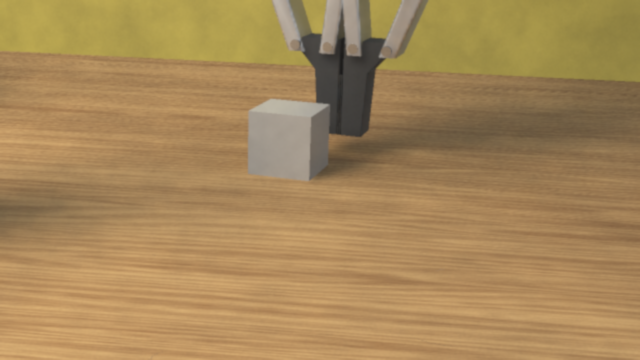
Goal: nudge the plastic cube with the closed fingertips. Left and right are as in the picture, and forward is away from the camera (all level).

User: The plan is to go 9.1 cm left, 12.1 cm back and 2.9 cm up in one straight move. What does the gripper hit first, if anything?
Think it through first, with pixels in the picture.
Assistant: Path of the gripper's tip: (343, 131) to (74, 124)
Height above the table: 0.9 cm to 3.8 cm
After 1.9 cm, a finger hits the plastic cube at (291, 100).
Answer: The plastic cube
